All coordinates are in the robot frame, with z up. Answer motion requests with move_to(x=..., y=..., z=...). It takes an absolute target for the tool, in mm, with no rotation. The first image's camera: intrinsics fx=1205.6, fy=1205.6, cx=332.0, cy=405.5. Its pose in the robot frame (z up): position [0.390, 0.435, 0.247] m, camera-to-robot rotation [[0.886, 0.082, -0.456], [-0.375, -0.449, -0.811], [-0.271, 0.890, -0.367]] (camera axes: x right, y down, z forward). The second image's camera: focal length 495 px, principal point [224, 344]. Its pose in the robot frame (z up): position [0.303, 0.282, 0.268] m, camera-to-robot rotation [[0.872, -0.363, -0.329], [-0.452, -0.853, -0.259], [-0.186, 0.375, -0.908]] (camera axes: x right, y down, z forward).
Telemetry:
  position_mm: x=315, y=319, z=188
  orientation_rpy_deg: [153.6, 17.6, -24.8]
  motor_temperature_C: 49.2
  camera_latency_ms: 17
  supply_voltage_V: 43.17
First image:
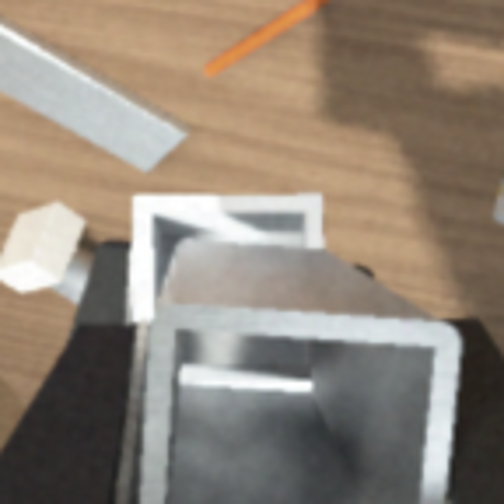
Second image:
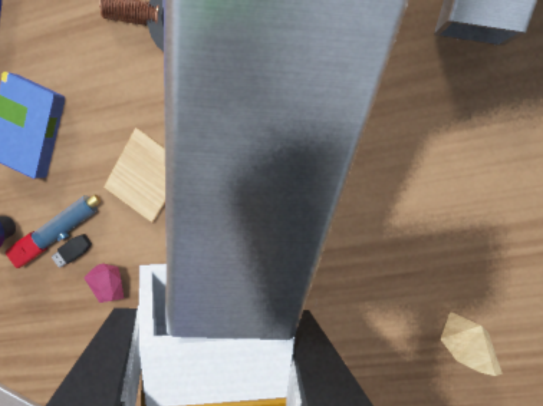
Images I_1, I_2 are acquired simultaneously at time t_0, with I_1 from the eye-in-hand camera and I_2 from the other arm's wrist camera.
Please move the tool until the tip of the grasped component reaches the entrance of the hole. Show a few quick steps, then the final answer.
Now at x=315, y=319, z=188
Move by x=-8, y=-1, z=-8
x: 315 - 8 = 307
y: 319 - 1 = 318
z: 188 - 8 = 180
=> move_to(x=307, y=318, z=180)
